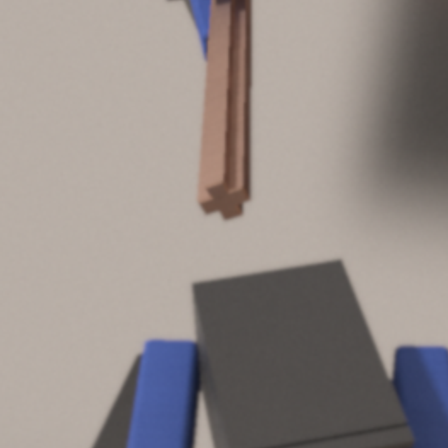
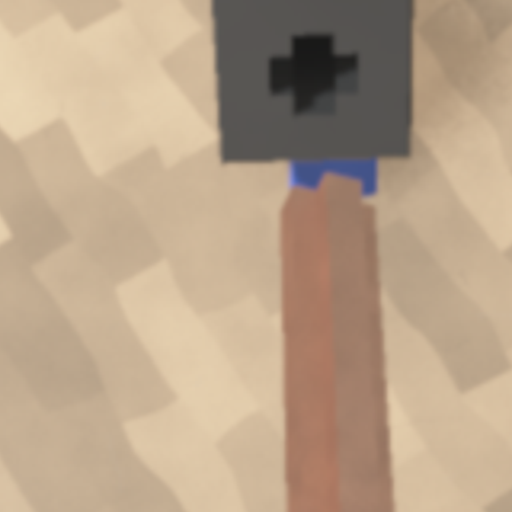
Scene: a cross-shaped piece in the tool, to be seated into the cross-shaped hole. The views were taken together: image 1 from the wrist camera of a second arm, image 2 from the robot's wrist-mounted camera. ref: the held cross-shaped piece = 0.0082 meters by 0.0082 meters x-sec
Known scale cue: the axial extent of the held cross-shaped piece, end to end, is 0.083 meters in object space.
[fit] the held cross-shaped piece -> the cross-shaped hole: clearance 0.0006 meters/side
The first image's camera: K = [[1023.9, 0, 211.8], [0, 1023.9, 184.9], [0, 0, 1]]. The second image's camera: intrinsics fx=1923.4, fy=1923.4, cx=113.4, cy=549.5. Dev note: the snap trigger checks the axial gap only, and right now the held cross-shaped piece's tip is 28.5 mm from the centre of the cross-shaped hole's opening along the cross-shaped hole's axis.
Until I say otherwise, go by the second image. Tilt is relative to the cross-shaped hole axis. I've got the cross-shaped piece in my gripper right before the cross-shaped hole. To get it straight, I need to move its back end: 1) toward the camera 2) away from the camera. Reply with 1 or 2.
1

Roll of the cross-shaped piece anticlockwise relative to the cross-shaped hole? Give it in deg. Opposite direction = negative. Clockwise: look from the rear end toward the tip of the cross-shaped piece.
-22

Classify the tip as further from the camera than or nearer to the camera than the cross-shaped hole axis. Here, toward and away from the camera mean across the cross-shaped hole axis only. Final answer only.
nearer

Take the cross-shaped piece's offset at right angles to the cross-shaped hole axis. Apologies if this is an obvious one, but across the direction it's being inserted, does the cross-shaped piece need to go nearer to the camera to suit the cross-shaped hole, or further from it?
further

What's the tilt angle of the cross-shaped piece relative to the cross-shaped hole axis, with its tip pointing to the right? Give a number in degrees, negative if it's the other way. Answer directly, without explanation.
-2

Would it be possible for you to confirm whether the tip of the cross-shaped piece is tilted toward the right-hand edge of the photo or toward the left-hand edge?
It is tilted toward the left-hand edge.

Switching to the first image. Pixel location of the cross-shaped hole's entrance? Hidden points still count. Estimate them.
[267, 320]

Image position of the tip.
[223, 202]

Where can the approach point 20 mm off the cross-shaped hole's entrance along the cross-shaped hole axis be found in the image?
[239, 228]

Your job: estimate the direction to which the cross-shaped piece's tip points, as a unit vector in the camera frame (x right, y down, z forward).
[-0.03, 0.62, -0.78]

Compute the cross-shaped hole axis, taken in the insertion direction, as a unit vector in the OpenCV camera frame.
[0.18, 0.63, -0.76]

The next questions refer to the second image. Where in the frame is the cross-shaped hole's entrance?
[313, 75]

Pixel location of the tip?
[327, 205]

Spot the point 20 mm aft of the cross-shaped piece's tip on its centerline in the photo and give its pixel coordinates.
[333, 361]

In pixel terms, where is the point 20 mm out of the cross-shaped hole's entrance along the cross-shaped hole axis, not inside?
[311, 170]

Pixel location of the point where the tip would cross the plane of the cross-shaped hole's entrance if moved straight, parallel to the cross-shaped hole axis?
[328, 66]

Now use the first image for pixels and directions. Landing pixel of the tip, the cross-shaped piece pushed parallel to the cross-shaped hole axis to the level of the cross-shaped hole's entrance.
[260, 329]
